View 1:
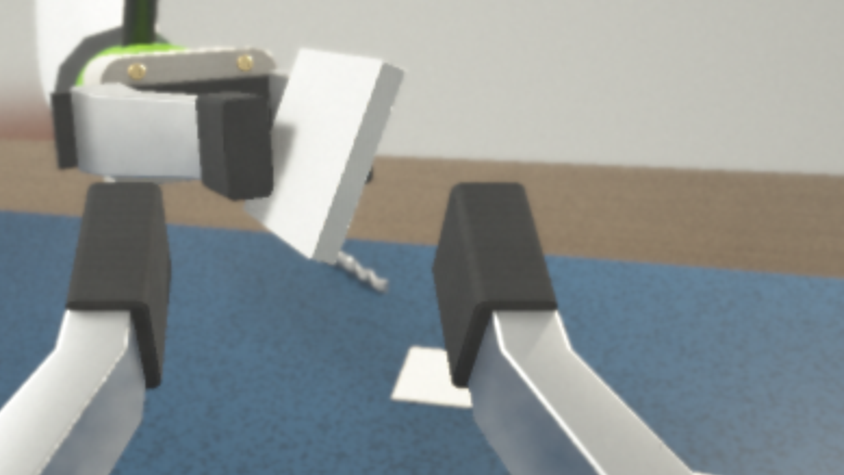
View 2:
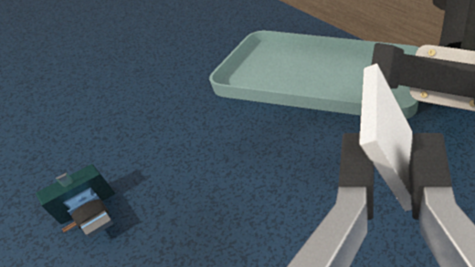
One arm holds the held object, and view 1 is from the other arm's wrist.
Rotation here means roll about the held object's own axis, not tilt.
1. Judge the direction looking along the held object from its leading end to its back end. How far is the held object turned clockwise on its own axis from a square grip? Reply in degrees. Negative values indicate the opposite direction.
24
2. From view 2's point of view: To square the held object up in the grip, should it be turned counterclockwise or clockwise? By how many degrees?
clockwise, 24°
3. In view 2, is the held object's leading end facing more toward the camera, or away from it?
away
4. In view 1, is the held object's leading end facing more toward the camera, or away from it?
toward
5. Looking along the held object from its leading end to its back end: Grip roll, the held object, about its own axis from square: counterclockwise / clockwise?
clockwise
